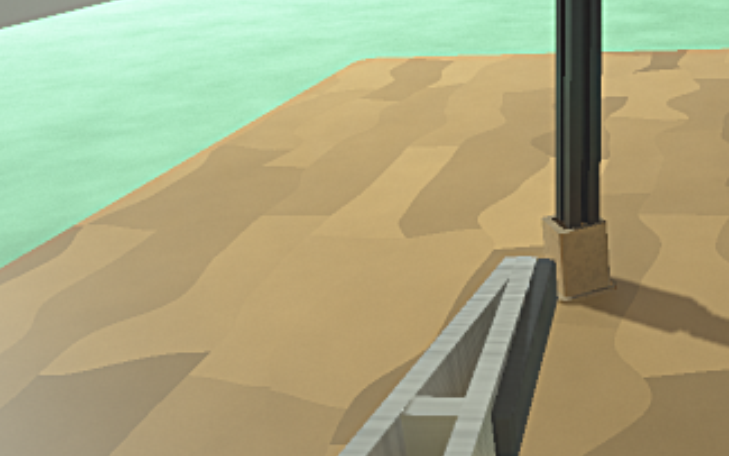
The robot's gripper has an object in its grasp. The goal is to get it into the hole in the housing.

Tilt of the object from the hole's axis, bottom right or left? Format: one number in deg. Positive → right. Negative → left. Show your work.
Bottom at [577, 220]
50 mm back along its center line: [578, 60]
If it were straight, that would be at [565, 60]
The difference has a component of 13.3 px right
At about 3.48 px/mm, that's 13.3 / 3.48 = 3.8 mm
Its top leans asin(3.8 / 50) = 4° that way, so its bottom points left
=> -4

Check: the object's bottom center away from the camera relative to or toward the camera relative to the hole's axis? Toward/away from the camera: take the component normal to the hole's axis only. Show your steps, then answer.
Bottom at [577, 220], hole at [573, 220]
Gap along the axis ≈ 1.5 mm
Pushed straight in, it lands at [577, 224]
Its miss has a component of 4.7 px toward the camera
Scale that way ≈ 1.24 px/mm
Offset = 4.7 / 1.24 = 3.8 mm
=> toward

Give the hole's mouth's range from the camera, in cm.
29.6 cm

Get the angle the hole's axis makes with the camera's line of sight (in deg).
68°

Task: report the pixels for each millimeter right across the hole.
3.3

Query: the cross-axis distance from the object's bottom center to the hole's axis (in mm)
4.0 mm
